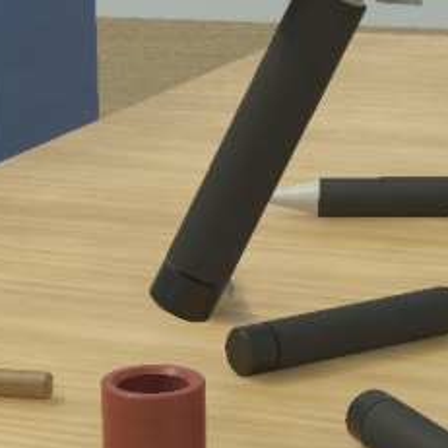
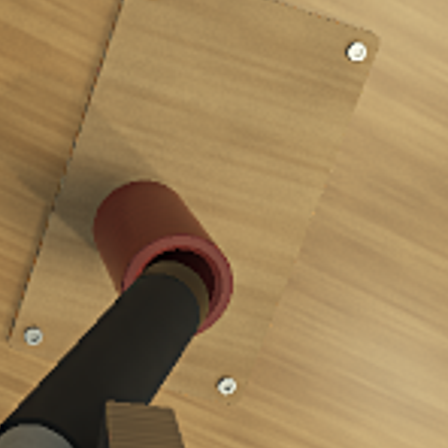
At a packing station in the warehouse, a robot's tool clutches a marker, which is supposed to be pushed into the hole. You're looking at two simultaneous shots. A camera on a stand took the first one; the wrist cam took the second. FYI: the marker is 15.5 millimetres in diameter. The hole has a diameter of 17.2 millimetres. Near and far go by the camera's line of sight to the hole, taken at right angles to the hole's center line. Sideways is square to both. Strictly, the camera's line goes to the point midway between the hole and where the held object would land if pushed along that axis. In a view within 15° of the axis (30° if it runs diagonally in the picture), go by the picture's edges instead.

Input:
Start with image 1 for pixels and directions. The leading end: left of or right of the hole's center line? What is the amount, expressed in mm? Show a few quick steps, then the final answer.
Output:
Leading end at [177, 308], hole at [152, 379]
Gap along the axis ≈ 19.1 mm
Pushed straight in, it lands at [178, 386]
Its miss has a component of 25.6 px right
Scale that way ≈ 4.28 px/mm
Offset = 25.6 / 4.28 = 6.0 mm
Final answer: Right, 6.0 mm
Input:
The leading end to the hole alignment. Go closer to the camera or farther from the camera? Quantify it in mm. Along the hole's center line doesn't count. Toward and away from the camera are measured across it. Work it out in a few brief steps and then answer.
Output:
Image 1: leading end at [177, 308], hole at [152, 379]
Image 2: leading end at [171, 297], hole at [177, 288]
Let g be the gap along the axis, d the offset away from image 1's camera, and s the offset to the right in image 1
s ≈ 6.0 mm
In image 1 it looks 16.4 mm out along the axis: 0.95 g + 0.31 d = 16.4
In image 2 it looks 1.0 mm out along the axis: 0.43 g + 0.76 d - 0.49 s = 1.0
Solving: g = 19.1 mm, d = -5.6 mm
Final answer: Farther, 5.6 mm
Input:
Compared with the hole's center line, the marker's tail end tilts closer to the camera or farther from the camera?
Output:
Closer
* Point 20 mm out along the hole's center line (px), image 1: [151, 298]
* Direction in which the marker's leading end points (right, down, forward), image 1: [-0.40, 0.83, 0.39]
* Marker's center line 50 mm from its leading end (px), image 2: [98, 392]
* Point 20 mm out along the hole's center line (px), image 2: [199, 325]
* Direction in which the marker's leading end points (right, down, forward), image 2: [0.35, -0.18, 0.92]
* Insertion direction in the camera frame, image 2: [-0.10, -0.26, 0.96]
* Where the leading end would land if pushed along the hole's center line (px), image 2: [152, 264]
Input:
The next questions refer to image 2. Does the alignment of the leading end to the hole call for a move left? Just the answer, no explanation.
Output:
No
